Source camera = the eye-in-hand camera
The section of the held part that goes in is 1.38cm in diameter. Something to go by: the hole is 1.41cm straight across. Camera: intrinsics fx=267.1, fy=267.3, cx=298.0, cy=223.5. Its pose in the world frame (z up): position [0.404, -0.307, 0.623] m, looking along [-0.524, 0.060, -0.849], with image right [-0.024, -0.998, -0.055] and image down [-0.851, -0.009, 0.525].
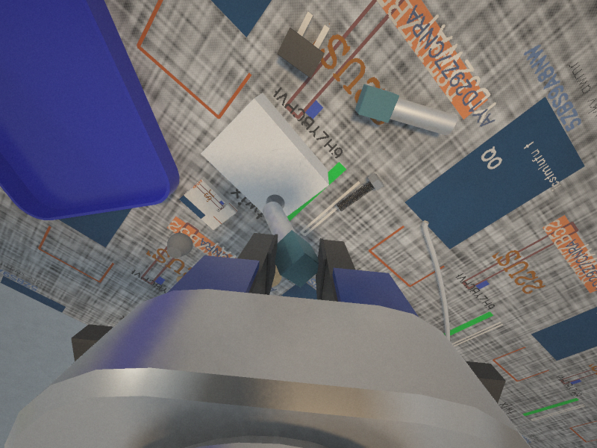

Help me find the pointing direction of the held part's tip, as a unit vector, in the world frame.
[0.04, 0.37, -0.93]
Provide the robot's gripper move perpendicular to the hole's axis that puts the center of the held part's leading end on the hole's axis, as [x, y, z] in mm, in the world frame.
[0.3, -1.1, 0.0]
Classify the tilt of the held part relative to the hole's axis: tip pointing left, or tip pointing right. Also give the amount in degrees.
Left, 21°
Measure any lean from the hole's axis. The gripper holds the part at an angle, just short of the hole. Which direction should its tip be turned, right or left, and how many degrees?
Right, 21 degrees
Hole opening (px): (275, 203)
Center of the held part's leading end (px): (272, 210)
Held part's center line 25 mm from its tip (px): (281, 229)
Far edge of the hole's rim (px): (273, 211)
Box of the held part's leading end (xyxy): [262, 201, 281, 218]
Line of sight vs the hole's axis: 28°
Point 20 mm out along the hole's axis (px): (271, 216)
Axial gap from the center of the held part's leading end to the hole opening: 10.4 mm
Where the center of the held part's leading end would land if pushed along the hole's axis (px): (274, 203)
